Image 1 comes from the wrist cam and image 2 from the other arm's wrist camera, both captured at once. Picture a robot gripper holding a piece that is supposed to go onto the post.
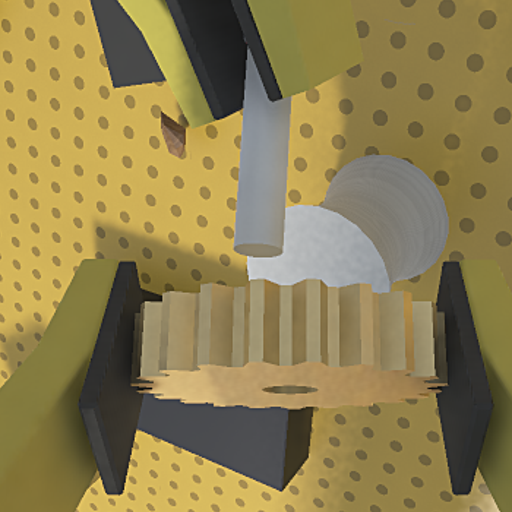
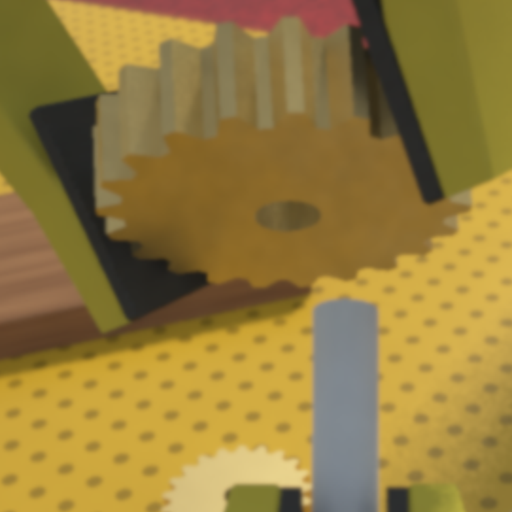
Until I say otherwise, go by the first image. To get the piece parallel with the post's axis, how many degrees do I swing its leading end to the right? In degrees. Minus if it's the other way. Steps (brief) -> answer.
Leading end at [290, 322]
10 mm back along its center line: [290, 390]
If it were straight, that would be at [287, 390]
The difference has a component of 3.0 px to the right
At about 6.95 px/mm, that's 3.0 / 6.95 = 0.4 mm
Its tail end leans asin(0.4 / 10) = 2° that way, so its leading end points to the left
Answer: 2
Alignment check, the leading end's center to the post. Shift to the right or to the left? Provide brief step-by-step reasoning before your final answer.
Leading end at [290, 322], post at [258, 250]
Gap along the axis ≈ 11.9 mm
Pushed straight on, it lands at [294, 244]
Its miss has a component of 36.0 px to the right
Scale that way ≈ 6.52 px/mm
Offset = 36.0 / 6.52 = 5.5 mm
Answer: Left
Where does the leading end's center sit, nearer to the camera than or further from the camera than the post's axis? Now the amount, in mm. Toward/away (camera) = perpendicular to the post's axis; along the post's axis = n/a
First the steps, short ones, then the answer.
The first image: leading end at [290, 322], post at [258, 250]
The second image: leading end at [287, 216], post at [345, 311]
Let g be the gap along the axis, d the offset away from the first image's camera, and s the offset to the right in the first image
s ≈ 5.5 mm
In the first image it looks 10.2 mm out along the axis: 0.96 g + 0.28 d - 0.01 s = 10.2
In the second image it looks -7.0 mm across the axis (right is positive): 0.66 d - 0.75 s = -7.0
Solving: g = 12.0 mm, d = -4.4 mm
Answer: Nearer, 4.4 mm
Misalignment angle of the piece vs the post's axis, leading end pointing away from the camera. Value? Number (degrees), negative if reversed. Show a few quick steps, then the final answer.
If it were straight, the piece would be seen about 79° from end-on
It's seen about 76° from end-on
Its tail end leans 79 - 76 = 3° nearer to the camera, so its leading end points further from the camera
Answer: 3
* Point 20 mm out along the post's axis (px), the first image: [250, 378]
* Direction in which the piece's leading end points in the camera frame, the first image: [0.00, -0.96, 0.27]
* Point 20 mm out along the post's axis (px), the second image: [346, 152]
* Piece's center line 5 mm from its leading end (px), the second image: [285, 177]
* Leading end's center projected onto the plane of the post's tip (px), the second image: [287, 311]
